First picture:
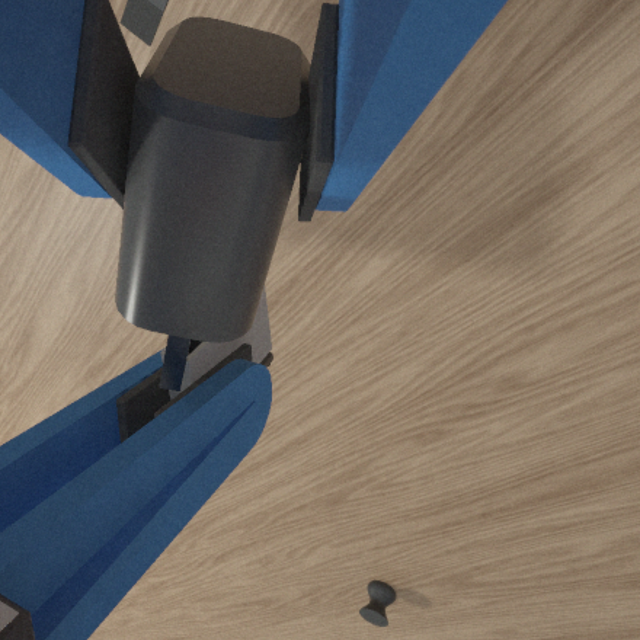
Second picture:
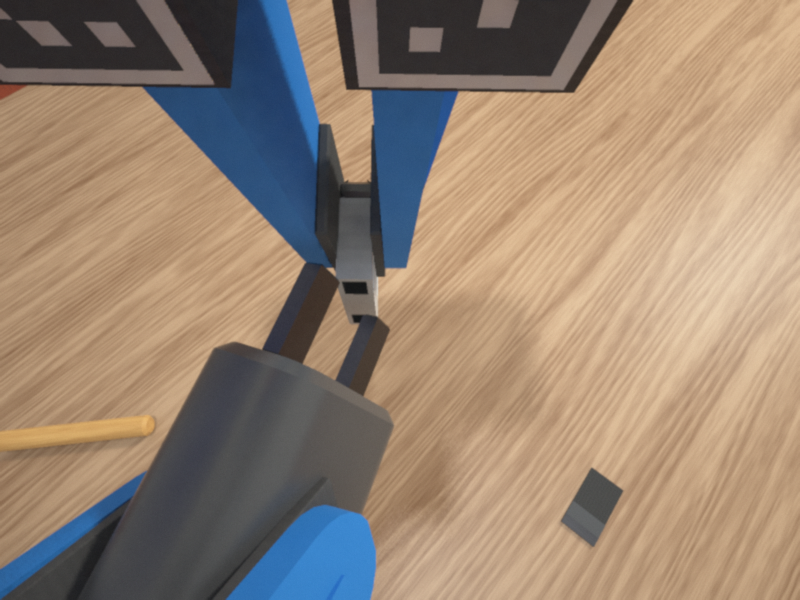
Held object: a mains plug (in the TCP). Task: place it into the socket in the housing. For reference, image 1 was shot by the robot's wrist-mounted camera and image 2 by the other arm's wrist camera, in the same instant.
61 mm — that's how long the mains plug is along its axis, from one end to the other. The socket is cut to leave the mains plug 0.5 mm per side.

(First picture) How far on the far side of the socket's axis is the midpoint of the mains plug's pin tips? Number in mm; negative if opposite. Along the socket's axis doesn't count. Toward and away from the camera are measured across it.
-9.5
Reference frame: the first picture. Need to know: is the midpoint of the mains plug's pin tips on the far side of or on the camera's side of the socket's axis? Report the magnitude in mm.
9.5 mm to the camera's side
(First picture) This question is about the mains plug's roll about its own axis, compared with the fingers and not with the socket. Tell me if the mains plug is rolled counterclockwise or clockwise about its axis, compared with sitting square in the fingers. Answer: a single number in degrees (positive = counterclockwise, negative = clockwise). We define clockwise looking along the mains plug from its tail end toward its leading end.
-2
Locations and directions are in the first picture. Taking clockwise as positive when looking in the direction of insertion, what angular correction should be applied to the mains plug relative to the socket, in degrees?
27°
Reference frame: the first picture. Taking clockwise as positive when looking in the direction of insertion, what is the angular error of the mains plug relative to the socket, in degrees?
-27°
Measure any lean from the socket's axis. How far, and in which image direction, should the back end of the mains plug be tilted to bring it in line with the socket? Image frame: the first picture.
16° to the left
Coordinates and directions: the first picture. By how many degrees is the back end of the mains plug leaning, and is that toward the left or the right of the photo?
16°, toward the right.
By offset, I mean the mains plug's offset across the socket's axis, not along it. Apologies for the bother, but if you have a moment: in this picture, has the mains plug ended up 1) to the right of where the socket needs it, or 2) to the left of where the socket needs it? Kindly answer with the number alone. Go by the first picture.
2
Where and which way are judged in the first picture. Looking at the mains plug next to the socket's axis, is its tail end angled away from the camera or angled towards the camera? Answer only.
towards
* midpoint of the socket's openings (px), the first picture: (216, 316)
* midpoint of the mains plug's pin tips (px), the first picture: (181, 337)
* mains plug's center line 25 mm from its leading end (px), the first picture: (200, 245)
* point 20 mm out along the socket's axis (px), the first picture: (203, 238)
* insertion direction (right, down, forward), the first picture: [0.08, 0.88, 0.46]
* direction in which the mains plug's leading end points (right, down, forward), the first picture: [-0.24, 0.77, 0.59]
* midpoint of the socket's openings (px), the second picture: (359, 305)
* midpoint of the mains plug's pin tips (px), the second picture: (353, 297)
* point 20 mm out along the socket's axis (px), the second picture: (356, 391)
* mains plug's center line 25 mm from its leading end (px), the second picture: (301, 416)
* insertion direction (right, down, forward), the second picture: [0.00, -0.94, 0.34]
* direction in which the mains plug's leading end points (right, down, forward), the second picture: [0.35, -0.88, 0.32]
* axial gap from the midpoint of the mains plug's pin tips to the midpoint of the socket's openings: 2.7 mm
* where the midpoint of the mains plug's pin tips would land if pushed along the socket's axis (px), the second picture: (354, 285)
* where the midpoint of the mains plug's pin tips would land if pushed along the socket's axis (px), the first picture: (184, 348)
